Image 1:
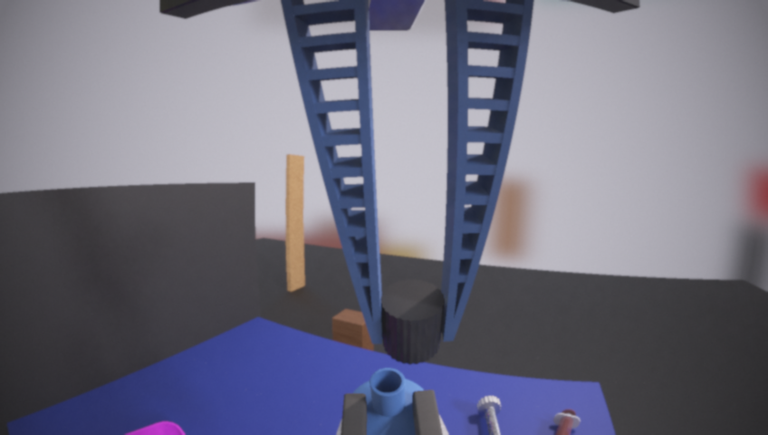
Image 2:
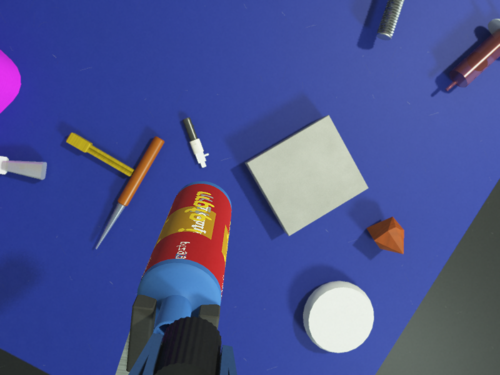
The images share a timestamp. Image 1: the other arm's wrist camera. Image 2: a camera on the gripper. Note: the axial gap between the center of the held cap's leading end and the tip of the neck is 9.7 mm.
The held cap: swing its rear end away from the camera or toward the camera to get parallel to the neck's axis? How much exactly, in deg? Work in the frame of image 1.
0 degrees
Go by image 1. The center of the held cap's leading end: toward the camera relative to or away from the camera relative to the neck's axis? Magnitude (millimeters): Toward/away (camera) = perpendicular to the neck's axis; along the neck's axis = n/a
away, 8.6 mm
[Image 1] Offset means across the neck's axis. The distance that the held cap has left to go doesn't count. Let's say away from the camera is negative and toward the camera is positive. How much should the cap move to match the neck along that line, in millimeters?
+8.6 mm
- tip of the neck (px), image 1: x=387, y=381
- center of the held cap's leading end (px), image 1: x=411, y=342
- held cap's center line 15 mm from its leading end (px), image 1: x=412, y=308
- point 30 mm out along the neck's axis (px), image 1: x=383, y=316
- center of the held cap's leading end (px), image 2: x=192, y=339
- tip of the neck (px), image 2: x=169, y=334
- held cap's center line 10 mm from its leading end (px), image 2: x=188, y=363
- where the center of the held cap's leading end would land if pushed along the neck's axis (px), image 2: x=196, y=319
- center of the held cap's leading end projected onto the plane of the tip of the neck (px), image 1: x=411, y=360
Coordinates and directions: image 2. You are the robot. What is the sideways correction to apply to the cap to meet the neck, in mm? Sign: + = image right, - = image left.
-7.8 mm
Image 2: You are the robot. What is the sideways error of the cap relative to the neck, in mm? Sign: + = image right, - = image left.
+7.8 mm
